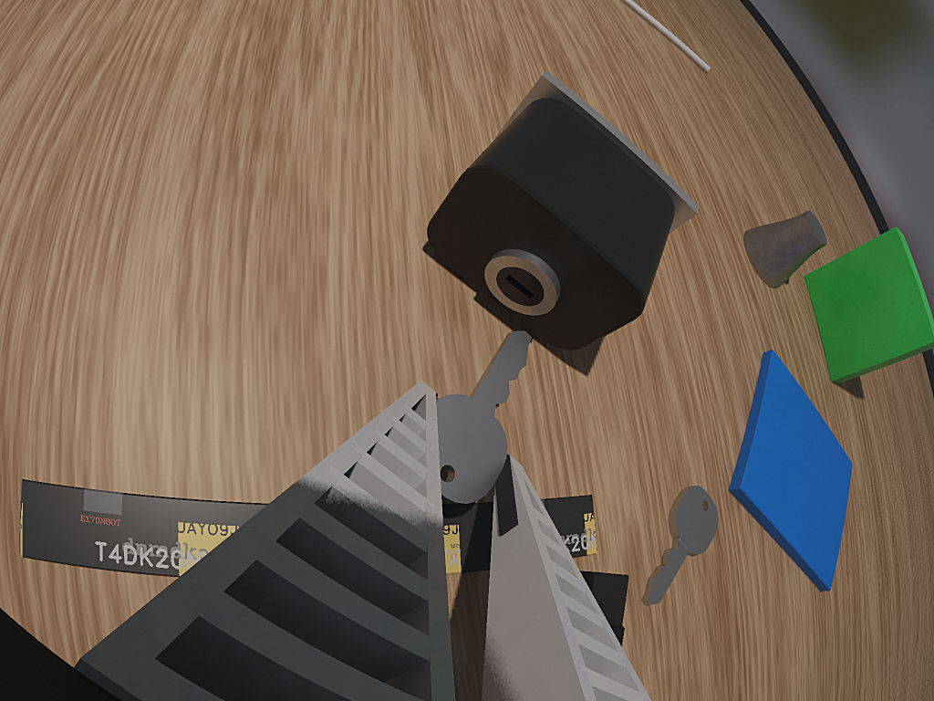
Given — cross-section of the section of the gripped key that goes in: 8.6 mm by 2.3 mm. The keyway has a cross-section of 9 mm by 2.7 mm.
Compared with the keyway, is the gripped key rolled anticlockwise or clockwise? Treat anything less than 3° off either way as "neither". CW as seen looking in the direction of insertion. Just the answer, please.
Clockwise
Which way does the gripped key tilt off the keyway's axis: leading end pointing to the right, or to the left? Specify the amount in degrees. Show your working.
Leading end at (525, 335)
30 mm back along its center line: (474, 423)
If it were straight, that would be at (475, 424)
The difference has a component of 1.7 px to the left
At about 4.14 px/mm, that's 1.7 / 4.14 = 0.4 mm
Its back end leans asin(0.4 / 30) = 1° that way, so its leading end points to the right
So: 1° right
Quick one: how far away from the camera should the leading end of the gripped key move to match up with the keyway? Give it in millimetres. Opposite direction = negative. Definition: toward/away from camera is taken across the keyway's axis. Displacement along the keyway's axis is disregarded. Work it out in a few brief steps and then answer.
Leading end at (525, 335), keyway at (519, 286)
Gap along the axis ≈ 11.2 mm
Pushed straight in, it lands at (541, 306)
Its miss has a component of 6.3 px further from the camera
Scale that way ≈ 2.24 px/mm
Offset = 6.3 / 2.24 = 2.8 mm
So: -2.8
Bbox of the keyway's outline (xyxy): [505, 274, 534, 298]
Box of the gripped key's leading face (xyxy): [520, 330, 531, 339]
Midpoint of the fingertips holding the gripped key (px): (466, 431)
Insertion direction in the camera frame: [0.46, -0.73, 0.50]
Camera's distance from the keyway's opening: 13.8 cm
